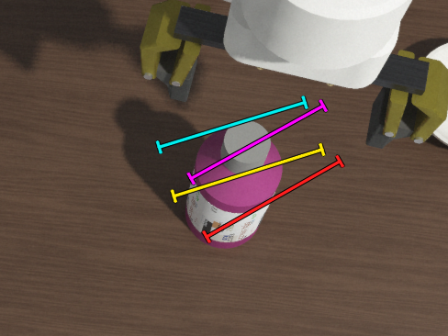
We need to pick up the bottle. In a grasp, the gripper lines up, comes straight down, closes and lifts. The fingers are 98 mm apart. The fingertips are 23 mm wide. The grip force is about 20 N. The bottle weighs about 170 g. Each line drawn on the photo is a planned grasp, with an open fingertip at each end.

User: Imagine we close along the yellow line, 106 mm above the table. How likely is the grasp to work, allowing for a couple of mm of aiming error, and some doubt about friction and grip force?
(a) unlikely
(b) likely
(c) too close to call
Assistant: b
